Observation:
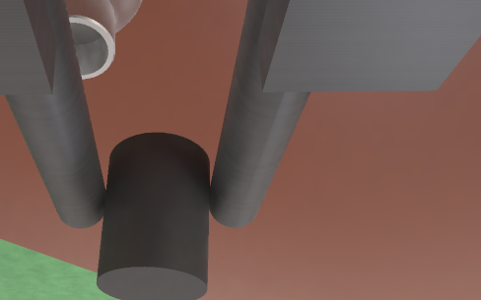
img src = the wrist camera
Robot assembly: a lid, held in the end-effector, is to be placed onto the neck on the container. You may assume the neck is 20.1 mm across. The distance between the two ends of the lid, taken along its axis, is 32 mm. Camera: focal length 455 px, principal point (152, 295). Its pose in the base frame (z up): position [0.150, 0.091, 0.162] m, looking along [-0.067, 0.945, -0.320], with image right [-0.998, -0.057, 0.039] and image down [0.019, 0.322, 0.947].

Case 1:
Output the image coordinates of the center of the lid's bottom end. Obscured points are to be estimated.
(159, 164)
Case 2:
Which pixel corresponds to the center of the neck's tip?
(76, 50)
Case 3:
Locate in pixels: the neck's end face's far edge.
(79, 79)
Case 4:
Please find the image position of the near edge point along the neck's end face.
(72, 17)
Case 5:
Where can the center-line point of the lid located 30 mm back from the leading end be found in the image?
(152, 280)
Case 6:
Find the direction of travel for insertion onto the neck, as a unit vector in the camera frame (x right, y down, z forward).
[-0.04, -0.95, 0.32]
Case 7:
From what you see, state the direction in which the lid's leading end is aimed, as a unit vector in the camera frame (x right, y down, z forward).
[0.06, -0.95, 0.32]
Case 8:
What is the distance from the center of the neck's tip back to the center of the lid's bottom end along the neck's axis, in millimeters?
34 mm
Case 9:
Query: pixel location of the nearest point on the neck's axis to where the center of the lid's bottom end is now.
(74, 160)
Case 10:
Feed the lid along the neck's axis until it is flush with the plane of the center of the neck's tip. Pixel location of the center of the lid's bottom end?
(153, 57)
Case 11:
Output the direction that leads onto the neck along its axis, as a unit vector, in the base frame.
[0.00, 0.00, -1.00]
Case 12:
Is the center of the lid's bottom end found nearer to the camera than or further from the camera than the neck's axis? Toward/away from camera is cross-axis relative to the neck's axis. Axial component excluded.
further
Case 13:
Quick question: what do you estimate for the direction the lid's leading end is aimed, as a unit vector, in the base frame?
[-0.10, 0.00, -1.00]
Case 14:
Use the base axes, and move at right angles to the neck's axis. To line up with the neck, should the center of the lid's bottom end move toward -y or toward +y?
-y
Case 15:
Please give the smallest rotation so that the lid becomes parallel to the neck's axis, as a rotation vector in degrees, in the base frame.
[0, -6, 0]
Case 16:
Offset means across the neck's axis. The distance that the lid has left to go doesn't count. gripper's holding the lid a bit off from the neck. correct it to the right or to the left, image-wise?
to the left
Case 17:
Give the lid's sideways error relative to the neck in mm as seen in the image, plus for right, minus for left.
+20 mm
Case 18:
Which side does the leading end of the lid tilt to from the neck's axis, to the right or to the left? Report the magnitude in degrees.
right, 5.6°
